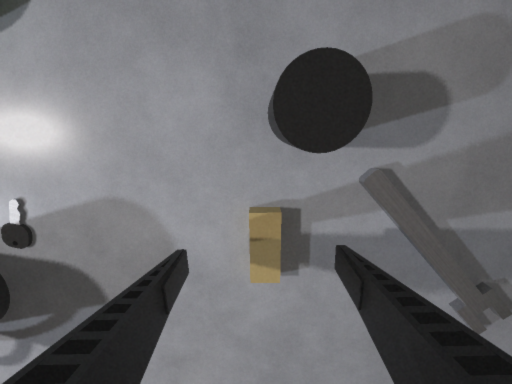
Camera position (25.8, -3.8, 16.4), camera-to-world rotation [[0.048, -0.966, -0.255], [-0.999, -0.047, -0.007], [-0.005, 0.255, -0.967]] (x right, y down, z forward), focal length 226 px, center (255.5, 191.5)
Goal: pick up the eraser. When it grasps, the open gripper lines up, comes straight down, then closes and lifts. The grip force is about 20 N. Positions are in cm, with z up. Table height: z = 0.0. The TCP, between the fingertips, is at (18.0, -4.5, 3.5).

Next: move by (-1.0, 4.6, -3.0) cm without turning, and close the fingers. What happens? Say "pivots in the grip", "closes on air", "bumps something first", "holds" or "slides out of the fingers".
bumps something first

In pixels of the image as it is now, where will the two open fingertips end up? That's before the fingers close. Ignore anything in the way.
(141, 248) and (261, 245)
